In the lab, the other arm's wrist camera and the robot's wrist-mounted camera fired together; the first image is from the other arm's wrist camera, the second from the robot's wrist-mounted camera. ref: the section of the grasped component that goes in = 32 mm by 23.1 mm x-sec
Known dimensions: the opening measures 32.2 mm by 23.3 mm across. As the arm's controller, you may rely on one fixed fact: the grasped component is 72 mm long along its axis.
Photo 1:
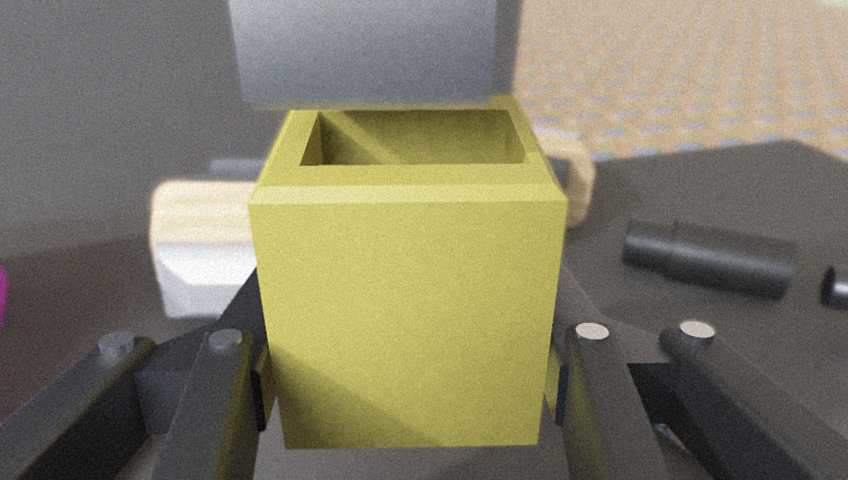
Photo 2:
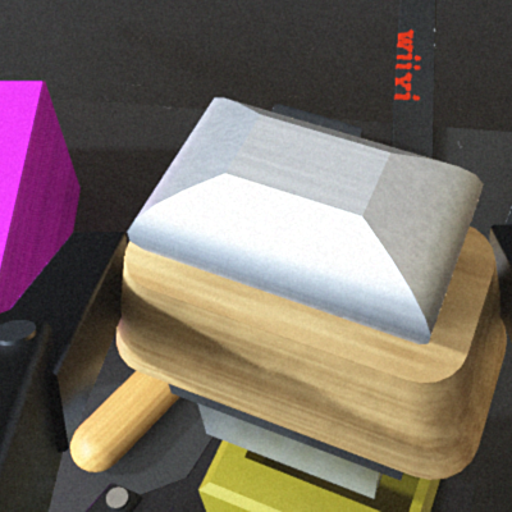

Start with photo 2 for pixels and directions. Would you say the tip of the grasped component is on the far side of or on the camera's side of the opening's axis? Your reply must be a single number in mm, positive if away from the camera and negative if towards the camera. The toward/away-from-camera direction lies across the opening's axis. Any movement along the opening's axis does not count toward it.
0.7

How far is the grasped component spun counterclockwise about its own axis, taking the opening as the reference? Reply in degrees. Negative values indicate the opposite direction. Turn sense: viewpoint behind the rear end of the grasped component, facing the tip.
0

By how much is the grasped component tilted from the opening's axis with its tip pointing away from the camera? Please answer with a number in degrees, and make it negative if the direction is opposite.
0

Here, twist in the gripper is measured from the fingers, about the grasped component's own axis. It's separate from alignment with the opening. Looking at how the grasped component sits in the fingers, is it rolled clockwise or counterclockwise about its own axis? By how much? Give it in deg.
clockwise, 23 degrees
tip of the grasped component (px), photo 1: [371, 85]
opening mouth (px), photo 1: [414, 134]
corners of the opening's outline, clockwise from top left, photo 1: [318, 110], [507, 109], [530, 163], [299, 165]
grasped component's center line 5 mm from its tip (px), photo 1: [370, 50]
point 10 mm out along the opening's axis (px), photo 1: [413, 70]
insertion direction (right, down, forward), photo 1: [0.00, 0.86, 0.51]
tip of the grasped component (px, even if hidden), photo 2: [312, 411]
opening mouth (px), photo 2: [345, 432]
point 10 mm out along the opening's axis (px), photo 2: [346, 411]
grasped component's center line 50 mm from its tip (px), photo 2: [310, 265]
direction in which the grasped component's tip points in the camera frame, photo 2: [-0.01, 0.60, 0.80]
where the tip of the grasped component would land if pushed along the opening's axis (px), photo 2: [312, 428]
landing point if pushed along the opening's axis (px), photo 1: [374, 138]
